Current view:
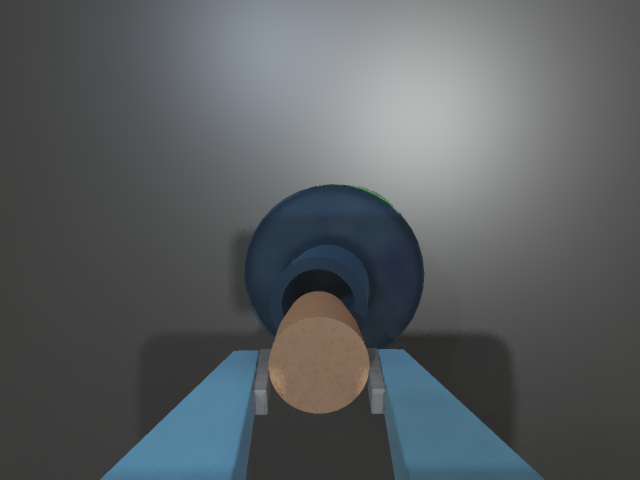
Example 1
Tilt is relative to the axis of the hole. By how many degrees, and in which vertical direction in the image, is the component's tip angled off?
4° up
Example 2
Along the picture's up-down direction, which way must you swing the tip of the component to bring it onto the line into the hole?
Downward
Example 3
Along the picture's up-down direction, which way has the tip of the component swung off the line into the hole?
Upward
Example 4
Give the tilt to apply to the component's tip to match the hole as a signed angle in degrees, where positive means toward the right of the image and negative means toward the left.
+6°
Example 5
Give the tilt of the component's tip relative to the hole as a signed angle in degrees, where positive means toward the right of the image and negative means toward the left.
-6°
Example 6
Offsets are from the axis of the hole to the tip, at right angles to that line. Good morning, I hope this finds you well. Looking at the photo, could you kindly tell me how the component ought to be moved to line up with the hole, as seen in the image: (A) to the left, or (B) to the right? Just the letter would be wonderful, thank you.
A
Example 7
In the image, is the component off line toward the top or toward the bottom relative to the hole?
Toward the bottom
